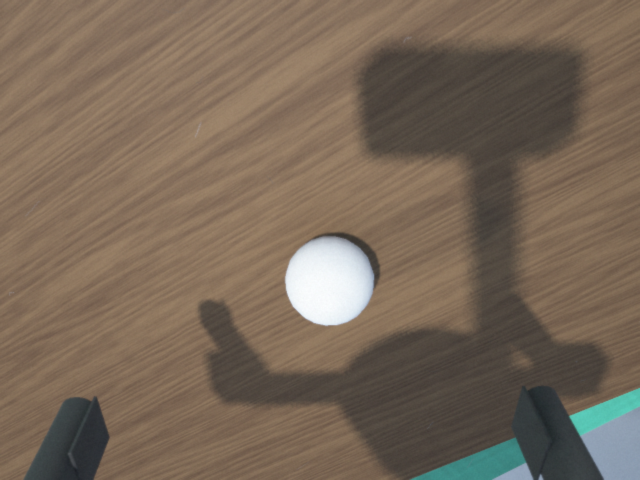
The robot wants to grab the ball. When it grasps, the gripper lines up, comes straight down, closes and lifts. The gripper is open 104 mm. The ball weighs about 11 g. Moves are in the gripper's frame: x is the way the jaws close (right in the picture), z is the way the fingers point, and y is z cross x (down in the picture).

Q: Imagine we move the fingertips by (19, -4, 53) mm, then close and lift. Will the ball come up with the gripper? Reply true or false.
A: false

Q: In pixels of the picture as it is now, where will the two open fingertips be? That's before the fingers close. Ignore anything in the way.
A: (209, 279) and (517, 273)

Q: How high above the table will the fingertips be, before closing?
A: 29 mm
